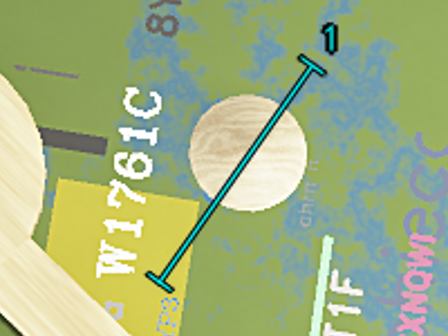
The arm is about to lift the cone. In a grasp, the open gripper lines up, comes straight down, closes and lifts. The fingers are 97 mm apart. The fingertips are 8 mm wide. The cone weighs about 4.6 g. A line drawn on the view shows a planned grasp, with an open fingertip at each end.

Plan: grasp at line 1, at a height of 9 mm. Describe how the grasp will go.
It slips out of the fingers as they lift.
